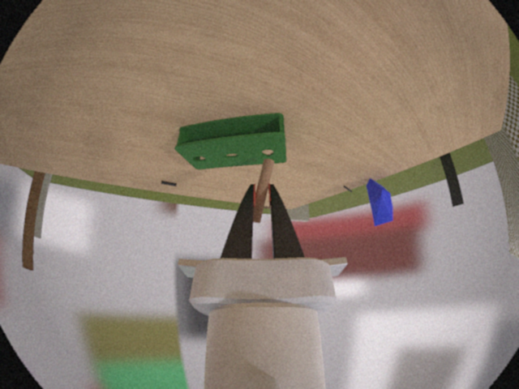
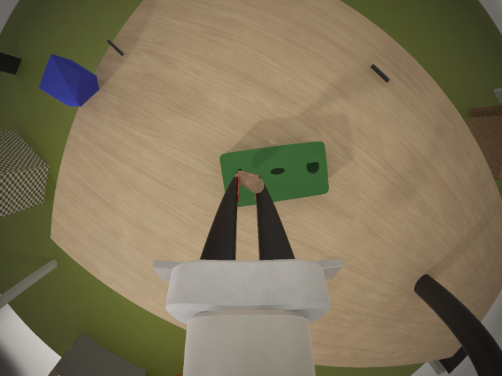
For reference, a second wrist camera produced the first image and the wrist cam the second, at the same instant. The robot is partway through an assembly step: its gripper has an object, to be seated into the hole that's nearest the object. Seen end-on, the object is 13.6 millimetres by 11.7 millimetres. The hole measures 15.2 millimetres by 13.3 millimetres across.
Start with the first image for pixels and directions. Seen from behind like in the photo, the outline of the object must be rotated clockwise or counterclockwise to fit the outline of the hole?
counterclockwise

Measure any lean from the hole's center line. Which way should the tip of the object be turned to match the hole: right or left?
Left

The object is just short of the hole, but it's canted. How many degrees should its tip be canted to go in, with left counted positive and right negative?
+13.2°
